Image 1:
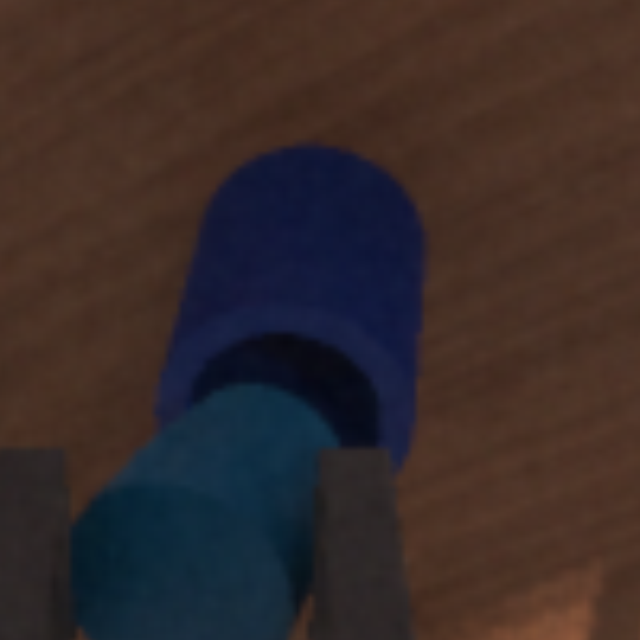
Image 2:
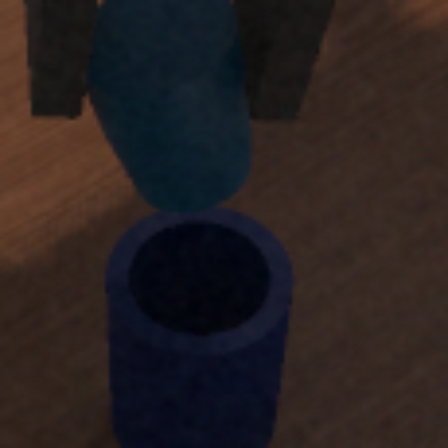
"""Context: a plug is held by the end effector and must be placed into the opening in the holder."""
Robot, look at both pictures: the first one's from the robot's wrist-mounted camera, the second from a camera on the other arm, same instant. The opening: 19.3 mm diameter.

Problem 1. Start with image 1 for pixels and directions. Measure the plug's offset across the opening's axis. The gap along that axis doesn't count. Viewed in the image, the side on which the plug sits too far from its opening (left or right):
Left
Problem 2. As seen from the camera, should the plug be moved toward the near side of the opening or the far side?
far
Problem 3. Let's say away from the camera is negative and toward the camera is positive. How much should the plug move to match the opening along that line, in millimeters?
-5.4 mm
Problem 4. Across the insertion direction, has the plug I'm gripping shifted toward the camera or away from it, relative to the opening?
It has shifted toward the camera.
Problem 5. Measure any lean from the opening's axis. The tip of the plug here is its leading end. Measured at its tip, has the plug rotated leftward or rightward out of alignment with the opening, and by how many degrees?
Rightward, 12.5°
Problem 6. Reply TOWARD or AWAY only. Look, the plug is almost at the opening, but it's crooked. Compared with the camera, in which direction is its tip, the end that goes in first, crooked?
AWAY
